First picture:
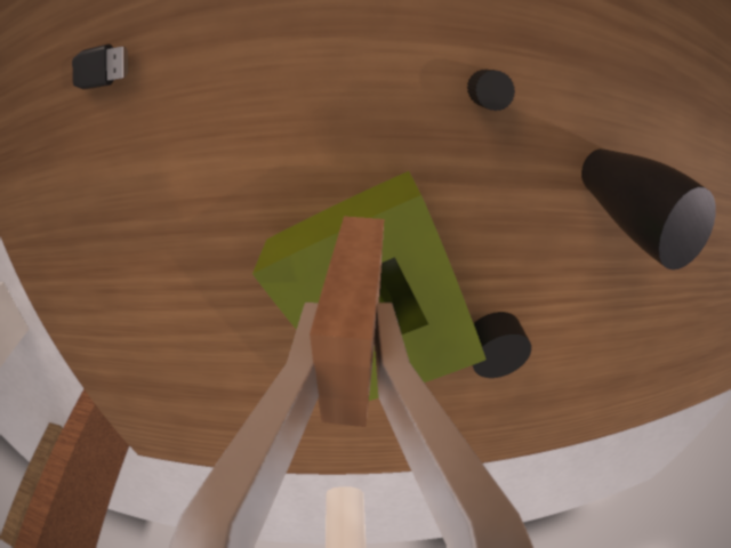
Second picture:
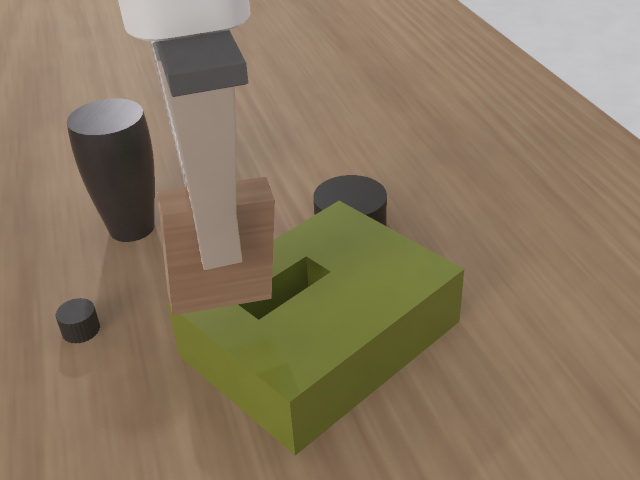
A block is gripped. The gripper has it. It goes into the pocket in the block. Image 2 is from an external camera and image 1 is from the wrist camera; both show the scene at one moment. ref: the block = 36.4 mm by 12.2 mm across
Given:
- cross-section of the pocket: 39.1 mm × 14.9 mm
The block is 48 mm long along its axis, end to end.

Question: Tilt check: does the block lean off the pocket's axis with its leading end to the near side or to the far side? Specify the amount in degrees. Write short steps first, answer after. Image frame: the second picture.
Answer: If it were straight, the block would be seen about 49° from end-on
It's seen about 42° from end-on
Its back end leans 49 - 42 = 7° to the near side, so its leading end points to the far side
=> far side, 7 degrees

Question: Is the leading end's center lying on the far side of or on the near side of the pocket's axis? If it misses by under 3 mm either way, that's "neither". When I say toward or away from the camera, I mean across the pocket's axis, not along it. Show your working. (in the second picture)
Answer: The second picture: leading end at [219, 294], pocket at [283, 286]
The first picture: leading end at [362, 266], pocket at [396, 300]
Let g be the gap along the axis, d the offset away from the second picture's camera, and s the offset to the right in the second picture
s ≈ -24.8 mm
In the second picture it looks -0.7 mm out along the axis: 0.75 g + 0.66 d + 0.03 s = -0.7
In the first picture it looks -9.1 mm across the axis (right is positive): 0.94 d - 0.35 s = -9.1
Solving: g = 16.7 mm, d = -18.9 mm
=> near side

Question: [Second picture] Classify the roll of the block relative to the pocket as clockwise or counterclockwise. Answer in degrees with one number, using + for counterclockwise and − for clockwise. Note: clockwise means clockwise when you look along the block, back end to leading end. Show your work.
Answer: Across its leading end, its midline runs from [169, 303] to [267, 286]
Matched to the pocket, that would run from [179, 319] to [257, 271]
So it's rolled about 28° clockwise
=> -28

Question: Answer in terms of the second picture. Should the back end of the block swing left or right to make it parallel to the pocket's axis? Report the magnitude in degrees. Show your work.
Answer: Leading end at [219, 294]
10 mm back along its center line: [218, 276]
If it were straight, that would be at [216, 274]
The difference has a component of 2.6 px right
At about 2.8 px/mm, that's 2.6 / 2.8 = 0.9 mm
Its back end leans asin(0.9 / 10) = 5° that way, so its leading end points left
=> left, 5 degrees
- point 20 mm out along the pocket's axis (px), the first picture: [402, 332]
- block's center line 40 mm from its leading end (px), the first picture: [346, 361]
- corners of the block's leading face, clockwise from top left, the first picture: [344, 216], [384, 219], [378, 307], [344, 304]
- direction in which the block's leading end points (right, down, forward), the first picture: [0.09, -0.61, 0.78]
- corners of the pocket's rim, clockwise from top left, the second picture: [234, 301], [306, 256], [331, 271], [258, 319]
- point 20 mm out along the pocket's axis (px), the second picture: [279, 247]
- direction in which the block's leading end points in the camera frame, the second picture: [-0.07, 0.72, 0.69]
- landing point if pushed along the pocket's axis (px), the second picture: [224, 327]
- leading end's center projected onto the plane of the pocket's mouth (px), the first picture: [361, 242]
